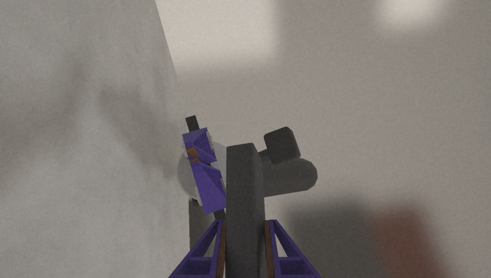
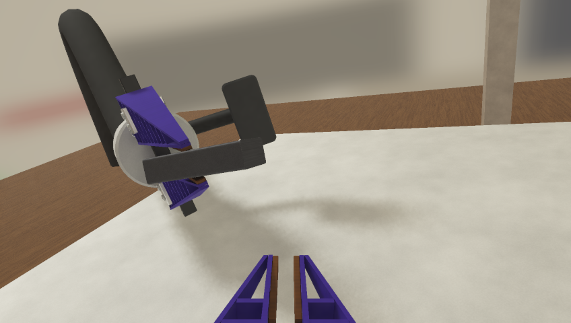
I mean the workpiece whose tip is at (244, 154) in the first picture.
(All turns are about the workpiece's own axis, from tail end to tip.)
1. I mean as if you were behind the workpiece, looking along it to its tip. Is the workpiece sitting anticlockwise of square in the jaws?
yes

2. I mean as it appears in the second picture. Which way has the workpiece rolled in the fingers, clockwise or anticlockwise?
clockwise

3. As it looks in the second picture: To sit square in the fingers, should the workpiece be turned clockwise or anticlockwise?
anticlockwise
